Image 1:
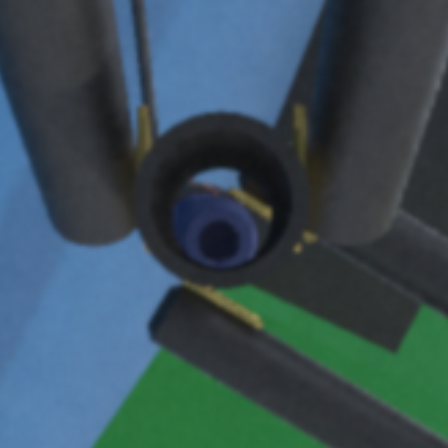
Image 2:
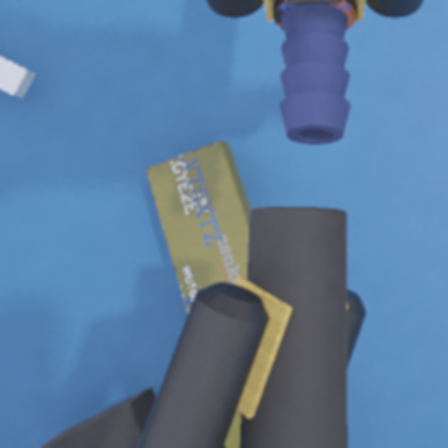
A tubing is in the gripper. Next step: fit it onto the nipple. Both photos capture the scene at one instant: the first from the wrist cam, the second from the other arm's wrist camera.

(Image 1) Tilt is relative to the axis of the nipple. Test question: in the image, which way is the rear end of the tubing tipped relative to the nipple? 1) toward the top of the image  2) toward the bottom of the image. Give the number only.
1
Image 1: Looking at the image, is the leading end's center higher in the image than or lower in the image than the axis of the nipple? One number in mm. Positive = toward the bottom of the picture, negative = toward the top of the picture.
-3.9
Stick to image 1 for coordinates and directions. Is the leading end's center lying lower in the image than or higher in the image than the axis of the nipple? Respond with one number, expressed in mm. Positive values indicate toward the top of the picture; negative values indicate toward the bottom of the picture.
3.9
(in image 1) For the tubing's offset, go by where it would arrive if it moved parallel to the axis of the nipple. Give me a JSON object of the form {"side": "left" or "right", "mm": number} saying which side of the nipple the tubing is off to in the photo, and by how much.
{"side": "left", "mm": 1.2}
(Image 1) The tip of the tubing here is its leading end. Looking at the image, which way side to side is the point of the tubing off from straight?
Right
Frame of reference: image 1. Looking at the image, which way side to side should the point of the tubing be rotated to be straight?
Left
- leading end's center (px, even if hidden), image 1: (221, 218)
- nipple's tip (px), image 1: (219, 241)
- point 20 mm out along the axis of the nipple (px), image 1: (239, 254)
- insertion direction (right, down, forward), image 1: [-0.12, -0.08, 0.99]
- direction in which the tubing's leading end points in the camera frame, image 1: [0.01, 0.01, 1.00]
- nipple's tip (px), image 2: (315, 135)
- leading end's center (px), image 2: (298, 210)
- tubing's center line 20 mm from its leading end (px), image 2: (295, 344)
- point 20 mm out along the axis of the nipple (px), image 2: (315, 259)
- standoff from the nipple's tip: 11.8 mm
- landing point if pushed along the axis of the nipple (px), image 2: (299, 141)
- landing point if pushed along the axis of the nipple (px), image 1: (211, 213)
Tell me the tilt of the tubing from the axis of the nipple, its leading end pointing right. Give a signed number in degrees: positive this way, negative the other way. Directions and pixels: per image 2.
1
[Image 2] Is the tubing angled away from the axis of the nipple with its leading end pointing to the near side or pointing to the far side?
near side
